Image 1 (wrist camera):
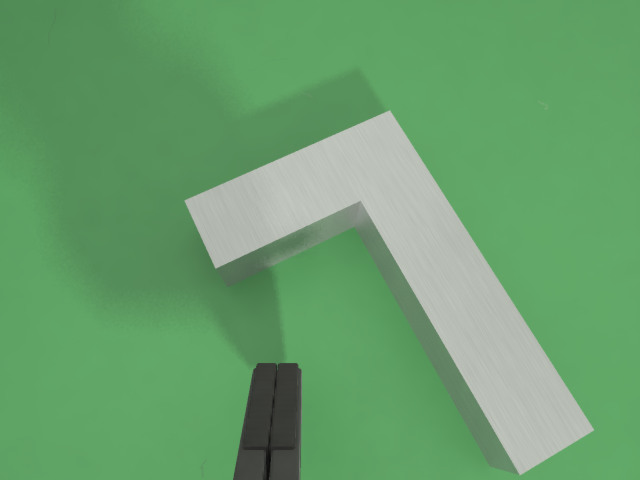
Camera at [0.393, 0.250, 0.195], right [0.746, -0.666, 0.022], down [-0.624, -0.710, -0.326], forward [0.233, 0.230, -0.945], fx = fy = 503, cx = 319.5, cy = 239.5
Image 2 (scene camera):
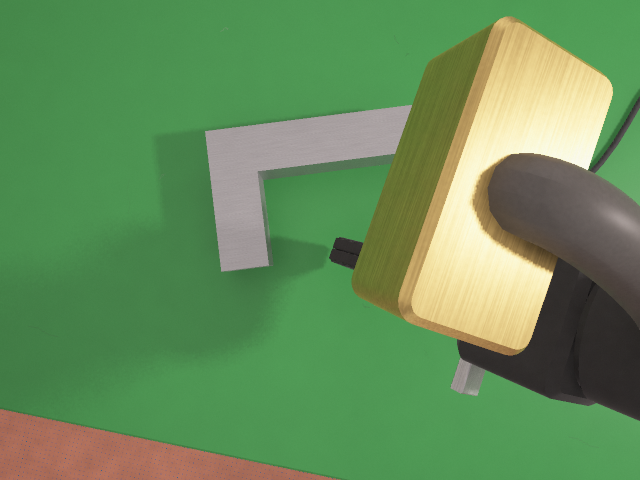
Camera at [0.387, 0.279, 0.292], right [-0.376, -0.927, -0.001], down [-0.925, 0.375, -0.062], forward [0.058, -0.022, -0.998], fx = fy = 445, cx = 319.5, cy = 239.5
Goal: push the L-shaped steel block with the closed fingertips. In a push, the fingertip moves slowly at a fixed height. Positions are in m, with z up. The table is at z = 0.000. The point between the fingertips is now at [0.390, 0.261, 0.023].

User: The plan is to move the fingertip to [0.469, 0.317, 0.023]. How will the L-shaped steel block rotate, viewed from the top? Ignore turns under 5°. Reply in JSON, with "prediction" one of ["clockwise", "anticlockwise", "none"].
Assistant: {"prediction": "clockwise"}
